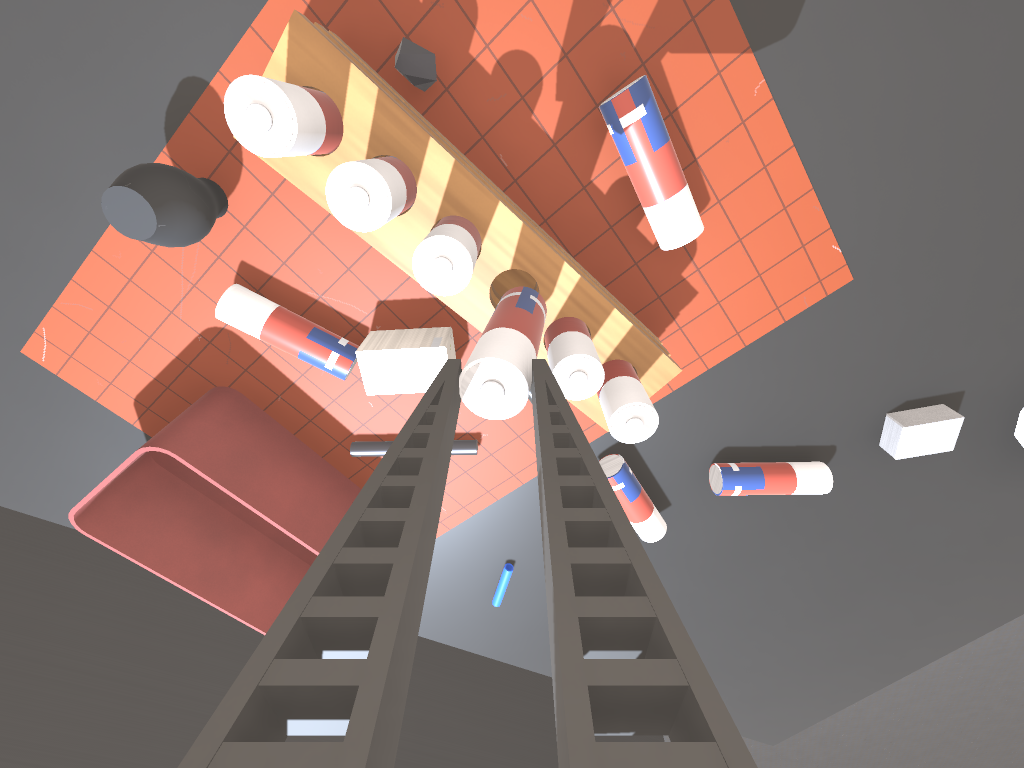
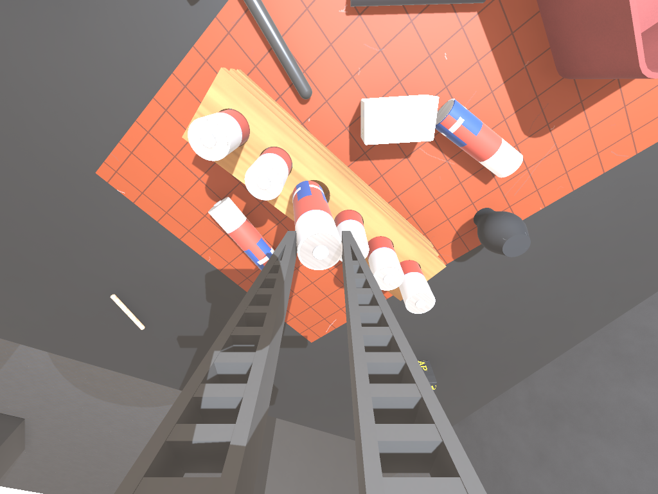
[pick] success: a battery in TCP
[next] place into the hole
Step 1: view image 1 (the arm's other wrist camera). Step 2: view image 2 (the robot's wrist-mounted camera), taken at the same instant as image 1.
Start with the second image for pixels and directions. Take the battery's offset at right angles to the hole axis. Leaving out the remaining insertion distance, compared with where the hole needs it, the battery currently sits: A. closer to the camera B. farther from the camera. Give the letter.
A

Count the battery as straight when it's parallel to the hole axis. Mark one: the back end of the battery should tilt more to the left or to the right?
left

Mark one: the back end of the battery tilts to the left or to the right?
right

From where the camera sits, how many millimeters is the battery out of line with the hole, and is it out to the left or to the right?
4 mm, to the left
